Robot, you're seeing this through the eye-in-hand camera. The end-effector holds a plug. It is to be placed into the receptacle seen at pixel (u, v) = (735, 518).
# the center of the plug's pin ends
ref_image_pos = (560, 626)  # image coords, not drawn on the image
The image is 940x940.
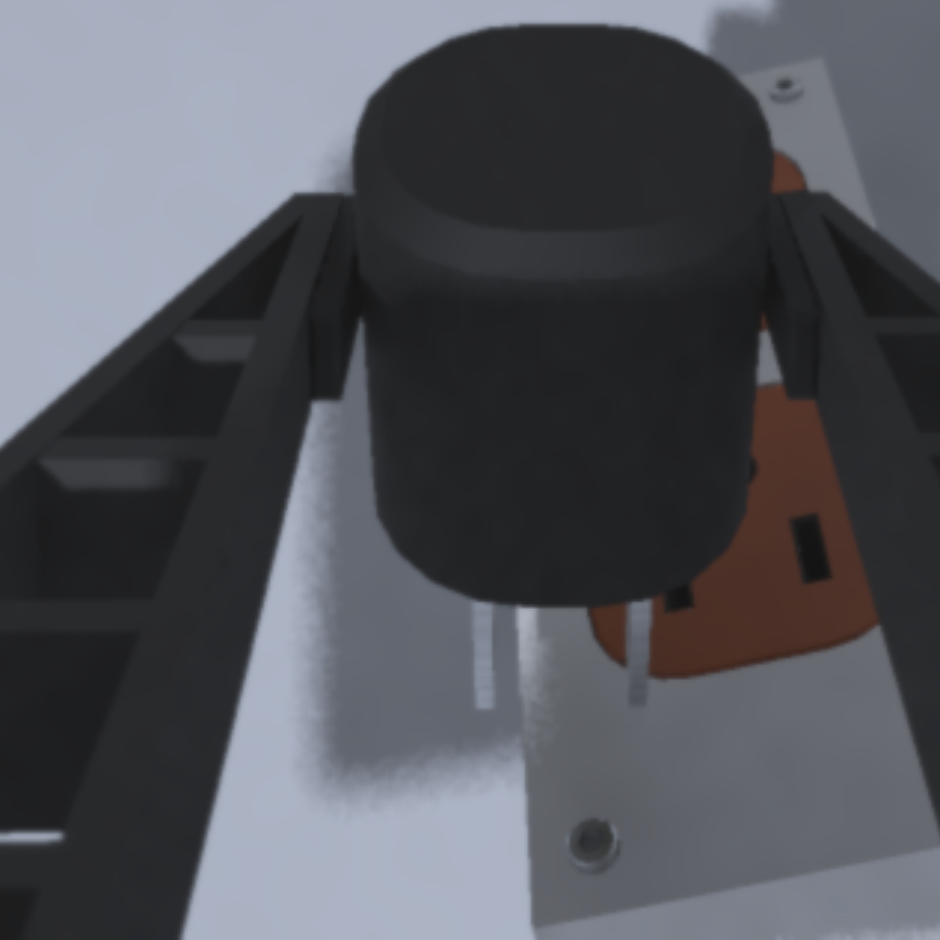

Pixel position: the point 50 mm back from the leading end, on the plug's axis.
(563, 174)
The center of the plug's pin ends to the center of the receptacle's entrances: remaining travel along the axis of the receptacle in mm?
6 mm
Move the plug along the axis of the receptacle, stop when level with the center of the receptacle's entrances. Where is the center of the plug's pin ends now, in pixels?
(576, 672)
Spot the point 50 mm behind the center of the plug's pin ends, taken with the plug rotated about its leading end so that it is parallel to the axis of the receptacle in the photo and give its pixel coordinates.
(405, 189)
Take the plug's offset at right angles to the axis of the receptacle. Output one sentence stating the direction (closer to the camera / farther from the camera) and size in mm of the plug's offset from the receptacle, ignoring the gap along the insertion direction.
The plug is 11 mm closer to the camera.
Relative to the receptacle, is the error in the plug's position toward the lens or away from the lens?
Toward the lens
